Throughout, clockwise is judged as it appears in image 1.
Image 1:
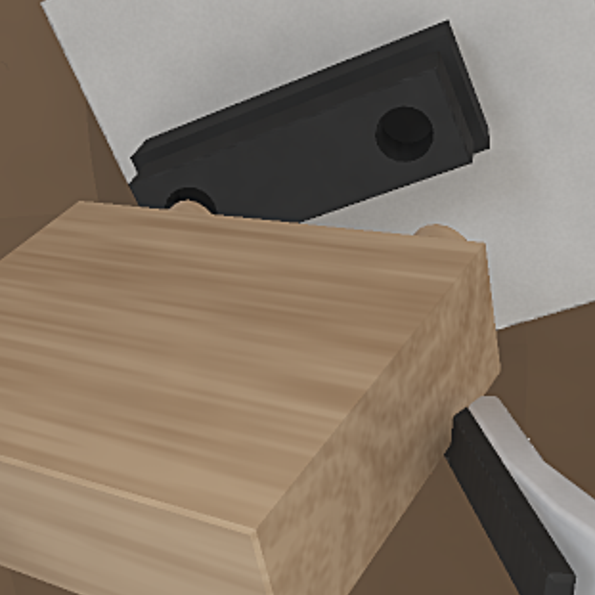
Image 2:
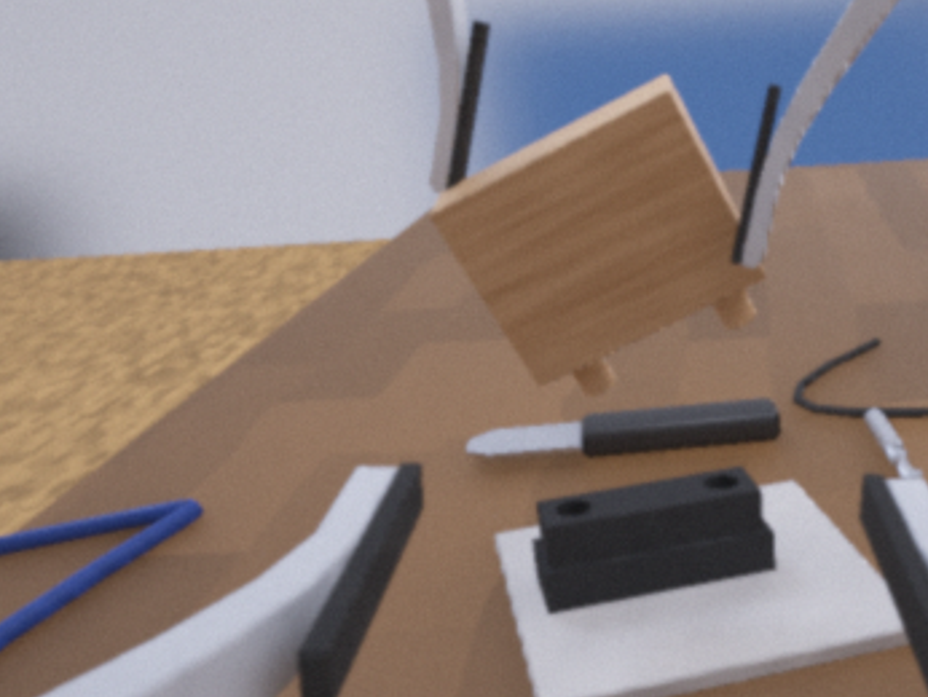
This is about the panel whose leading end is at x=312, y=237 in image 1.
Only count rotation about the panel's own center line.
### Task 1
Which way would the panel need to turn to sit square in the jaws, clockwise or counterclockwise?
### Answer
clockwise

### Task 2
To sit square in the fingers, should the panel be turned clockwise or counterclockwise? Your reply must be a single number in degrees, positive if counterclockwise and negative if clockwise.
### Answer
-19.3
